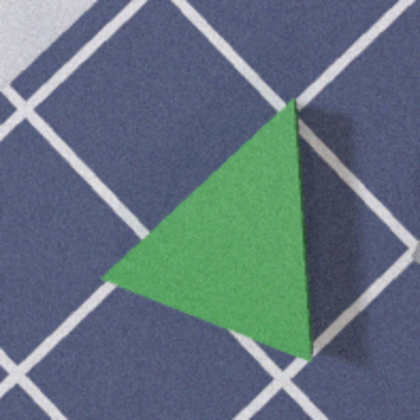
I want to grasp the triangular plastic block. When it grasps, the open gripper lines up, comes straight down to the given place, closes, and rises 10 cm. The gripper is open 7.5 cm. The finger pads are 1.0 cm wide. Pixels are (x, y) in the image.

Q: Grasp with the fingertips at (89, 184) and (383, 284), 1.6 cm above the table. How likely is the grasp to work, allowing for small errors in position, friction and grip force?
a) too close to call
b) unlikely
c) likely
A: a
